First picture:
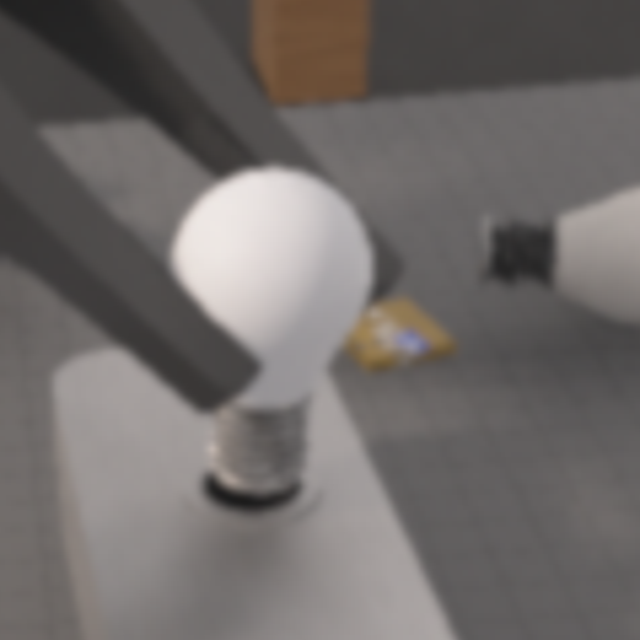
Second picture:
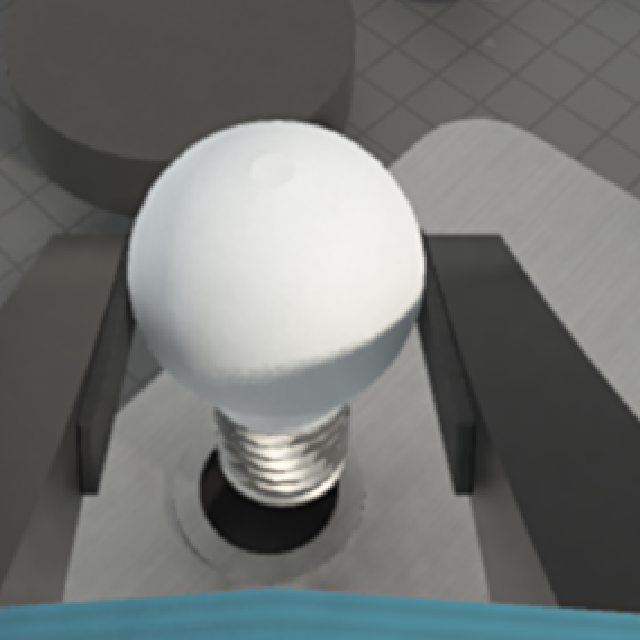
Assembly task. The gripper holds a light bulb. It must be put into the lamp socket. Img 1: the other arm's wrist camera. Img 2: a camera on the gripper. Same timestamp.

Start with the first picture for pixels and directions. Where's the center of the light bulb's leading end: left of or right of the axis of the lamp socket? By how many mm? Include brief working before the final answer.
Bottom at (258, 467), lamp socket at (251, 484)
Gap along the axis ≈ 4.5 mm
Pushed straight in, it lands at (257, 494)
Its miss has a component of 6.1 px right
Scale that way ≈ 7.01 px/mm
Offset = 6.1 / 7.01 = 0.9 mm
Answer: right, 0.9 mm
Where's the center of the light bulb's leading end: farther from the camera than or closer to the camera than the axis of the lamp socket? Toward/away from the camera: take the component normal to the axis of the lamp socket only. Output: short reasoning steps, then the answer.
The first picture: bottom at (258, 467), lamp socket at (251, 484)
The second picture: bottom at (283, 446), lamp socket at (268, 486)
Let g be the gap along the axis, d the offset away from the first picture's camera, and s the offset to the right in the first picture
s ≈ 0.9 mm
In the first picture it looks 2.5 mm out along the axis: 0.84 g + 0.54 d = 2.5
In the second picture it looks 1.5 mm across the axis (right is positive): -0.82 d - 0.58 s = 1.5
Solving: g = 4.6 mm, d = -2.5 mm
Answer: closer
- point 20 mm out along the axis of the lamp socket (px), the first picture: (252, 361)
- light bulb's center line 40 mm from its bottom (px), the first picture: (275, 201)
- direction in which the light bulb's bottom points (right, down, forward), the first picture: [0.01, 0.79, 0.62]
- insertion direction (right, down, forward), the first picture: [0.06, 0.79, 0.61]
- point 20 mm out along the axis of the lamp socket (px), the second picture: (268, 386)
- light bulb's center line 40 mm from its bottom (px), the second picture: (273, 194)
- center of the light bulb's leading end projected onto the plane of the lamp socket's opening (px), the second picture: (283, 467)
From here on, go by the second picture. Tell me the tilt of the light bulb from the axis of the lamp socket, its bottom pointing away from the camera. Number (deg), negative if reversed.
-2
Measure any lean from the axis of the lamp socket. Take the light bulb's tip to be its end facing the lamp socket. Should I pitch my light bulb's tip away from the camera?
Yes.
